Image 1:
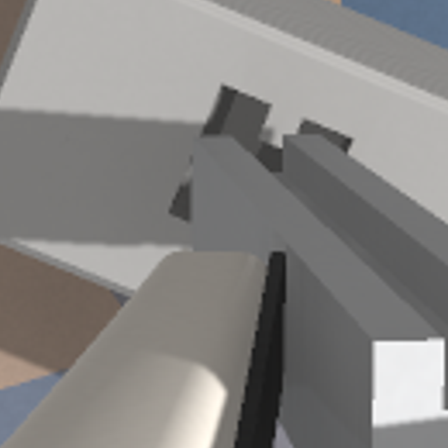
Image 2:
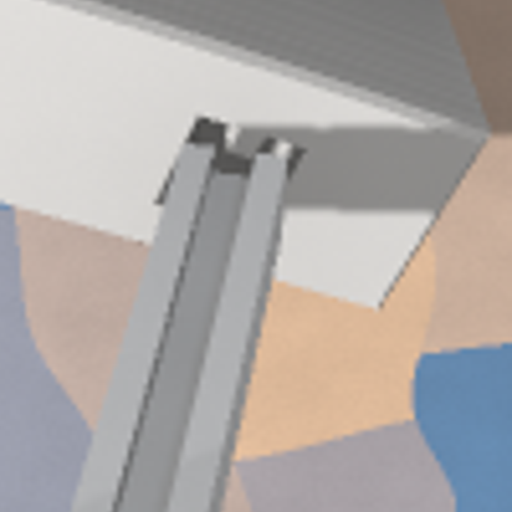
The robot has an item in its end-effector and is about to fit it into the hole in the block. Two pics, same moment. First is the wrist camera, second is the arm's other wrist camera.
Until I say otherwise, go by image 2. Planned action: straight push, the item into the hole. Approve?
No. Tilt the item's back end 14° right, pivoting on its tip. Roll it 21° clockwise, as seen from its back end. Shift the item 1.2 mm away from the camera. Then guide it straight in.
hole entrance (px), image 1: (260, 176)
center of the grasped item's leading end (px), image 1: (255, 199)
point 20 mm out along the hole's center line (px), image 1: (237, 223)
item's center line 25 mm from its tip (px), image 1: (301, 249)
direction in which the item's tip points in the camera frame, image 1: [-0.23, -0.05, 0.97]
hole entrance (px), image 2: (229, 176)
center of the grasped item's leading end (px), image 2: (233, 190)
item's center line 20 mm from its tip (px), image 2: (201, 313)
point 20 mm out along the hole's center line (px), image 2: (244, 290)
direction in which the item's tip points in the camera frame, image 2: [0.21, -0.71, 0.67]
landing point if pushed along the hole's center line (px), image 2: (230, 167)
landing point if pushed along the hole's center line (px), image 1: (260, 189)
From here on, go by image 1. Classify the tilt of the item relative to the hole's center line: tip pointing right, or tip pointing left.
left
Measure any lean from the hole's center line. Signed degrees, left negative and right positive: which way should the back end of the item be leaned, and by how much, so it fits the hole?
-14°
